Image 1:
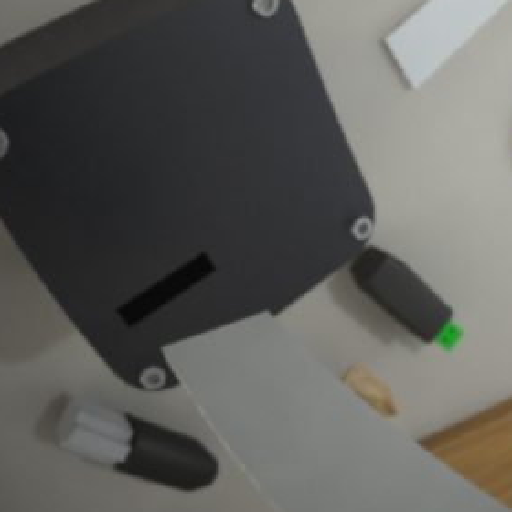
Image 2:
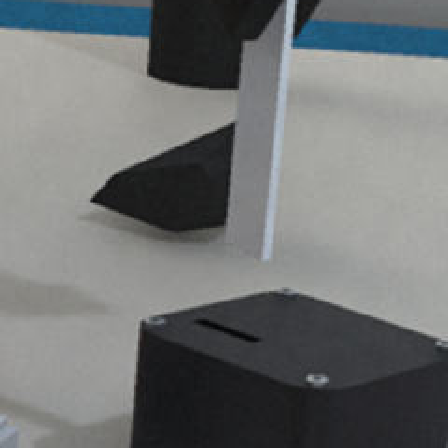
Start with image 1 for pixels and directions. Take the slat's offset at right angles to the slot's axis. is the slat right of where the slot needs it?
yes

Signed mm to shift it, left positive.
3 mm

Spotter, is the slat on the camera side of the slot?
Yes

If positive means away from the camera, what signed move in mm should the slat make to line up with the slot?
+2 mm

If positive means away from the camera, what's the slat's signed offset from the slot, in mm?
-2 mm

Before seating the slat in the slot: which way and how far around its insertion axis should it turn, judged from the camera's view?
counterclockwise 18°
